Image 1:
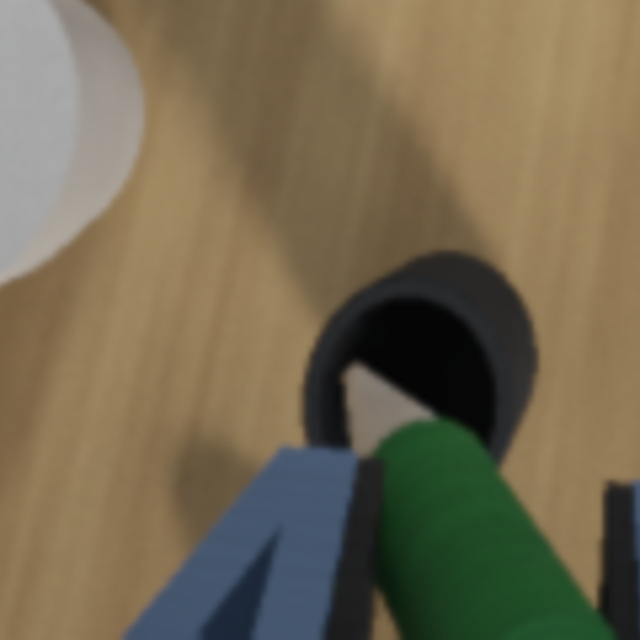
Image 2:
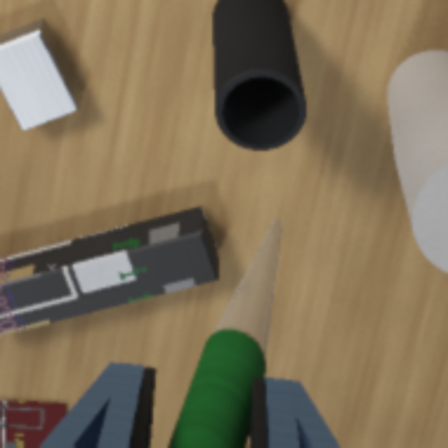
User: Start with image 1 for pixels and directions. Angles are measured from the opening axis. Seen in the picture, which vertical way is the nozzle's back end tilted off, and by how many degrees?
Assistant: Down, 7°

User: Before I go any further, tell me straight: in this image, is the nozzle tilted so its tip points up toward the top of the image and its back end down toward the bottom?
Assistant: Yes

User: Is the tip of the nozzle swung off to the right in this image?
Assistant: No.

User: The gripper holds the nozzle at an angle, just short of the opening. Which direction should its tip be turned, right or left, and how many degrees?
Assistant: Right, 16 degrees

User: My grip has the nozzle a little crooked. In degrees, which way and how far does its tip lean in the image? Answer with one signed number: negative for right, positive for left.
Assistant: 16°

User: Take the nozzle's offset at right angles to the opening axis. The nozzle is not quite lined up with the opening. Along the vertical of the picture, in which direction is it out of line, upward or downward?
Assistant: Upward

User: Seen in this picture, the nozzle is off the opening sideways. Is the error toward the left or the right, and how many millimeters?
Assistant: Toward the left, 1.2 mm

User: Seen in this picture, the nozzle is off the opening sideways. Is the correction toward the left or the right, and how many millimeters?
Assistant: Toward the right, 1.2 mm
